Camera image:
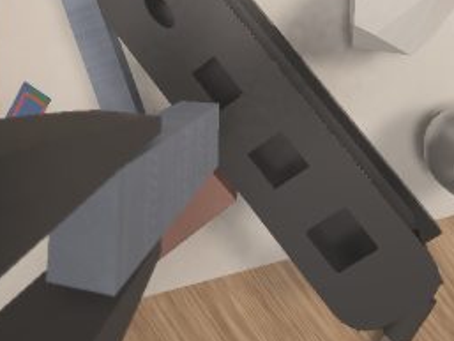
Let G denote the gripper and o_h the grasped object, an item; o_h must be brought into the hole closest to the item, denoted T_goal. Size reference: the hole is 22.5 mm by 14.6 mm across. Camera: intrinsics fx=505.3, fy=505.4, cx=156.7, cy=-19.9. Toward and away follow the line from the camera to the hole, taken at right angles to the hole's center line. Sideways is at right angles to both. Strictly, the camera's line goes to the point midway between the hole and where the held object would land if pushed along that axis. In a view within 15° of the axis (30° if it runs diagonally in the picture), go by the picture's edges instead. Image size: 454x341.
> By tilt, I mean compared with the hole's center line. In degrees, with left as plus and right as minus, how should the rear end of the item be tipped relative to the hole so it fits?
-7°
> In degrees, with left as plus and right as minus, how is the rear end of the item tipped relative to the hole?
+7°
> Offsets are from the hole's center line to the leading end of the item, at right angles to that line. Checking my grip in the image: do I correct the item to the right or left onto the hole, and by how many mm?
Left, 2.7 mm
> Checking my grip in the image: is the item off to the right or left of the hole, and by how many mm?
Right, 2.7 mm
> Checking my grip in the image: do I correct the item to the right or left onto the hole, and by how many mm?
Left, 2.7 mm
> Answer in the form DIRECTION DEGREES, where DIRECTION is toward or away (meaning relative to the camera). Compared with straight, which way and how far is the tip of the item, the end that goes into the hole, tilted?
away 6
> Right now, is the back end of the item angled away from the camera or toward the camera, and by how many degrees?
Toward the camera, 6 degrees
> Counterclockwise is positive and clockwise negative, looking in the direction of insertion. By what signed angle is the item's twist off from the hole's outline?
-39°
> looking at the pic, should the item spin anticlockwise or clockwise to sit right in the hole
anticlockwise
